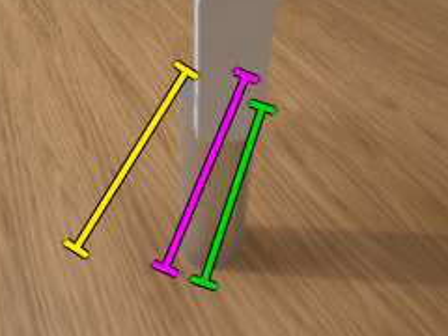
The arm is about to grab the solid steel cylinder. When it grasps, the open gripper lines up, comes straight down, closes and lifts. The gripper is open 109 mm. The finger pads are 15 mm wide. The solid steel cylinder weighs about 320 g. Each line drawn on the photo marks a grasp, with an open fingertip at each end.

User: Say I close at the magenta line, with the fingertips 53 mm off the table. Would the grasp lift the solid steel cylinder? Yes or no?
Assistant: Yes
